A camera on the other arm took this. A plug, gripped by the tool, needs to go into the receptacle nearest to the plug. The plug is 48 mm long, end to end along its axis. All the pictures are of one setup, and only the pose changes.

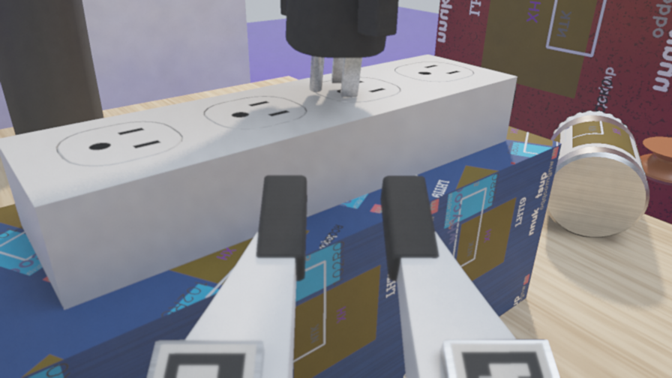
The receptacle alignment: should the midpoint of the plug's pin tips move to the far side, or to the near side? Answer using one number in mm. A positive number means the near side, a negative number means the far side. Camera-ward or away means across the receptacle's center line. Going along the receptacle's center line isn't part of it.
-6.9

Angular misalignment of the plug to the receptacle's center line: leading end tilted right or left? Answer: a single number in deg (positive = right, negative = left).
-5

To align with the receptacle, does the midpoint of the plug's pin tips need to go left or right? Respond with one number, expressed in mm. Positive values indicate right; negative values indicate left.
9.6

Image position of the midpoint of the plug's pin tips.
(330, 90)

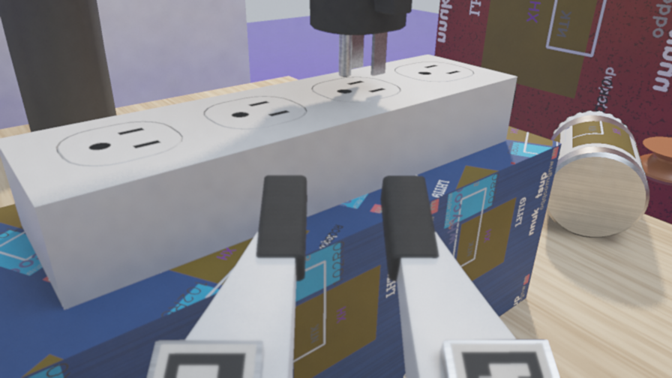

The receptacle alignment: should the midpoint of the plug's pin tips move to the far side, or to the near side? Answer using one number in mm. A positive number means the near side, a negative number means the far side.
0.0

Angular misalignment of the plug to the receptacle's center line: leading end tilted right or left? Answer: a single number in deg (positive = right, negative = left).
0

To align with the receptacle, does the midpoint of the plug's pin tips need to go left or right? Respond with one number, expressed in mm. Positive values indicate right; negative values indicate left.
0.0

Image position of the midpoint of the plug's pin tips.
(356, 73)
